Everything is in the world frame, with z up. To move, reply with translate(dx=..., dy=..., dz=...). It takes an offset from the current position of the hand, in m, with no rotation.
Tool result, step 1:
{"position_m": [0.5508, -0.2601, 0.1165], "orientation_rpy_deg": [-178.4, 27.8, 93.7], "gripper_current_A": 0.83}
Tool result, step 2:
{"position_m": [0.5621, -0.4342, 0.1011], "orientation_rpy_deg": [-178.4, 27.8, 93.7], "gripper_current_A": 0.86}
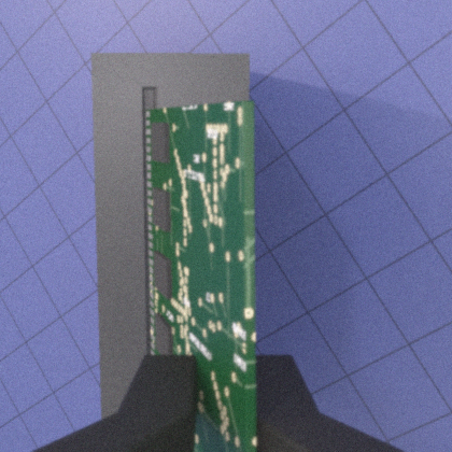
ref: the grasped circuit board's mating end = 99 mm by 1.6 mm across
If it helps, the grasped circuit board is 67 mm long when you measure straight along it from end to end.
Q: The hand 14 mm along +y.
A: translate(dx=0.0000, dy=0.0140, dz=0.0000)

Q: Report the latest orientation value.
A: [-178.4, 27.8, 93.7]
